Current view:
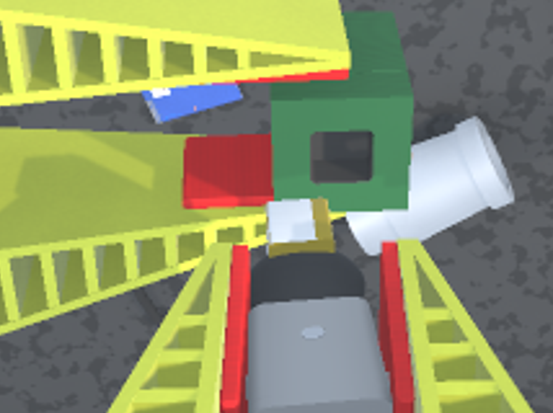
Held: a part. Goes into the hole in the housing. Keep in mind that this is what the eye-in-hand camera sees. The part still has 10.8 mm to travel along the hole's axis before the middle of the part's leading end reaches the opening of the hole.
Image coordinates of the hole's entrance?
x=341, y=157
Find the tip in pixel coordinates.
x=296, y=223
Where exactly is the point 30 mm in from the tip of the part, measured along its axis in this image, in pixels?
x=318, y=402
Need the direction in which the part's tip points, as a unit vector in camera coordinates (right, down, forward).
[-0.11, -0.50, 0.86]
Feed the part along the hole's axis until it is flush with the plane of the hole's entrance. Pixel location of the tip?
x=294, y=173
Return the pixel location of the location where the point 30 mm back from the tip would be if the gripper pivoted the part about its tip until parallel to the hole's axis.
x=306, y=405
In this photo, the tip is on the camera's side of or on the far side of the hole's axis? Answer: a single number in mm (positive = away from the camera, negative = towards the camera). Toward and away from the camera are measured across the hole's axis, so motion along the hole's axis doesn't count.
2
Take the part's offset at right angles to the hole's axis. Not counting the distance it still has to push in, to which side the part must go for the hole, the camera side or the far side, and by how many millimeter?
To the camera side, 2 mm.
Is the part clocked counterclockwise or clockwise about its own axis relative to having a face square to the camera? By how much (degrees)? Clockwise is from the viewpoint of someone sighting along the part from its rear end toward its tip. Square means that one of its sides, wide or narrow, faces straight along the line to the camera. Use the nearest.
clockwise, 4°
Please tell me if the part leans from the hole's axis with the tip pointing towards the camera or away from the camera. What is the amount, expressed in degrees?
away, 1°
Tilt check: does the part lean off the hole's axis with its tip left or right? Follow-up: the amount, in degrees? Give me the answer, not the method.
left, 3°
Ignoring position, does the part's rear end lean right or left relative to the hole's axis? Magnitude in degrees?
right, 3°
